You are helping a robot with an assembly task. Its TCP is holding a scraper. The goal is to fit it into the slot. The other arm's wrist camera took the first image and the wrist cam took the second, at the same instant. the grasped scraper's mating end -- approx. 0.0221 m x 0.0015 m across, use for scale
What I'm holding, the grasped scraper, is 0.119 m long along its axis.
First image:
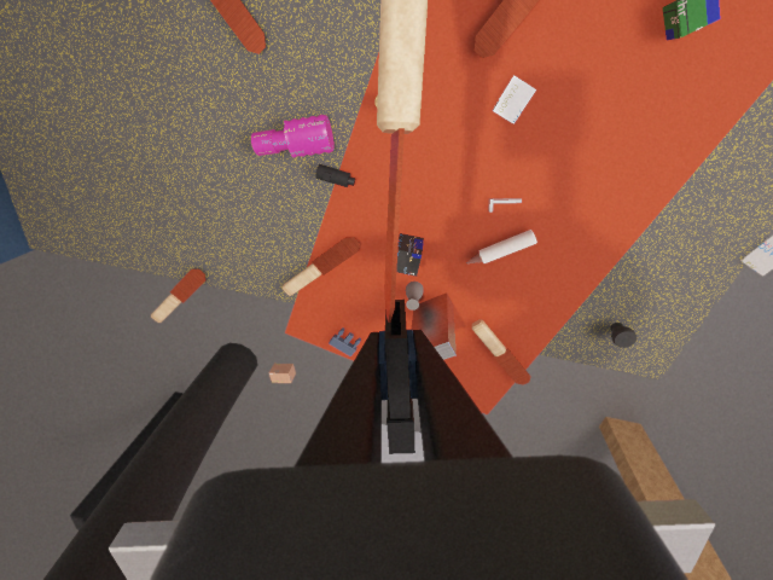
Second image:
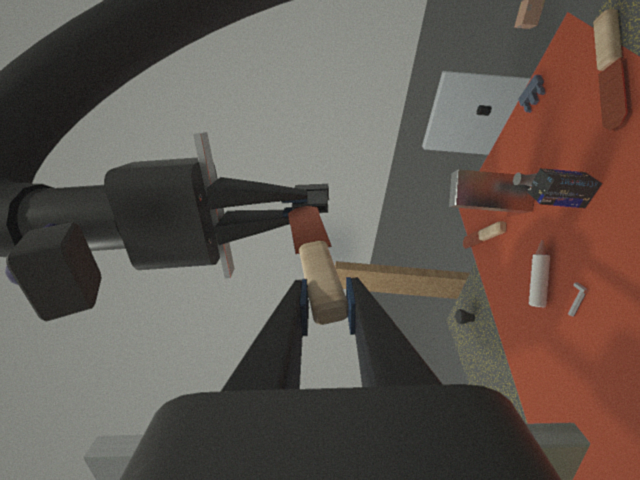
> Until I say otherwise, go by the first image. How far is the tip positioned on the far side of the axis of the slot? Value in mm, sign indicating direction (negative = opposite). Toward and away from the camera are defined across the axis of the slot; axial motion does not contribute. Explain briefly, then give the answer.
The first image: tip at (388, 317), slot at (395, 317)
The second image: tip at (301, 207), slot at (310, 208)
Let g be the gap along the axis, d the offset away from the first image's camera, and s the offset to the right in the first image
s ≈ -2.9 mm
In the first image it looks 0.0 mm out along the axis: 0.85 g + 0.52 d + 0.01 s = 0.0
In the second image it looks -6.6 mm across the axis (right is positive): 0.98 d + 0.19 s = -6.6
Solving: g = 3.8 mm, d = -6.2 mm
So: -6.2
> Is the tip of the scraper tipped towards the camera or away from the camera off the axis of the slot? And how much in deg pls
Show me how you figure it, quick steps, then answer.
If it were straight, the scraper would be seen about 58° from end-on
It's seen about 68° from end-on
Its back end leans 68 - 58 = 10° away from the camera, so its tip points towards the camera
So: 10° towards
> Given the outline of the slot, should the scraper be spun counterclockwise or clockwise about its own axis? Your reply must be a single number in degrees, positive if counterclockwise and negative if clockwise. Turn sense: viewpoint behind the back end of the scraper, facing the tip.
-6
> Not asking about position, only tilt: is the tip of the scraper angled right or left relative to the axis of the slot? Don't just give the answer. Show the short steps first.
Tip at (388, 317)
50 mm back along its center line: (394, 176)
If it were straight, that would be at (379, 179)
The difference has a component of 16.3 px right
At about 3.14 px/mm, that's 16.3 / 3.14 = 5.2 mm
Its back end leans asin(5.2 / 50) = 6° that way, so its tip points left
So: Left
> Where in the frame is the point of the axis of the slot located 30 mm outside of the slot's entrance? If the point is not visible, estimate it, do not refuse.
(391, 244)
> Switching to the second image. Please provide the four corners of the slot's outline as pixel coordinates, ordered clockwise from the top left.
(294, 207), (325, 205), (325, 210), (294, 211)
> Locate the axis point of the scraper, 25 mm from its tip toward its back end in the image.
(305, 221)
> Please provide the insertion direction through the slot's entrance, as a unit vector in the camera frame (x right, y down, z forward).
[0.00, -0.41, 0.91]
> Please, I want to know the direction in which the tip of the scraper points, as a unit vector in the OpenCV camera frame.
[-0.16, -0.48, 0.86]
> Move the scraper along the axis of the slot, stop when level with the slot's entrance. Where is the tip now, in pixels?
(301, 205)
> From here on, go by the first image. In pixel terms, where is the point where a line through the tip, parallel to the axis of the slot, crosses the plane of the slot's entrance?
(388, 326)
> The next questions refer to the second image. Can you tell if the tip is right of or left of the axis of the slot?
Left
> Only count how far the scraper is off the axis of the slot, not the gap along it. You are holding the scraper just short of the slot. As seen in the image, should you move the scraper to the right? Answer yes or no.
Yes
